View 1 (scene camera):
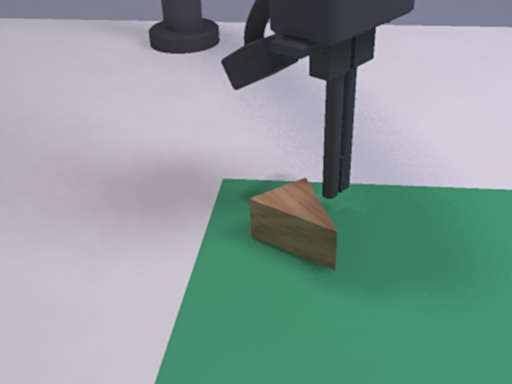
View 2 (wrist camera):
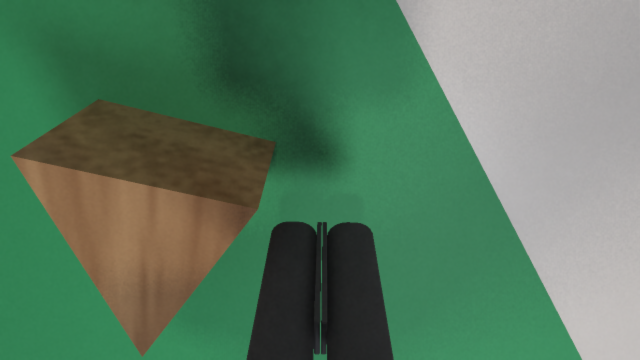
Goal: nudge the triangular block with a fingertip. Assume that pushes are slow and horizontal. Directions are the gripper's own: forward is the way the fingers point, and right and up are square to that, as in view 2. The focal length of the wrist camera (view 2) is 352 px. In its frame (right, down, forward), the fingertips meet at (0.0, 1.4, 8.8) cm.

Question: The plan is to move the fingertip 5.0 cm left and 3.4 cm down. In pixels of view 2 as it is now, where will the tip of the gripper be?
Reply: (154, 319)

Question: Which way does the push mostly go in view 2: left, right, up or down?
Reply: left

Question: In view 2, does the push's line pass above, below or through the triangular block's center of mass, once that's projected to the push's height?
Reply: Below it

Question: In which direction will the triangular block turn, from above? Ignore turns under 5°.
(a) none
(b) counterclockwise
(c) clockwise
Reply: c

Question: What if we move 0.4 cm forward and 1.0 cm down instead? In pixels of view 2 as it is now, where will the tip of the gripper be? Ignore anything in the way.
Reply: (321, 254)

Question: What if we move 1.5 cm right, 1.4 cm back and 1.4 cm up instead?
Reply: (400, 235)
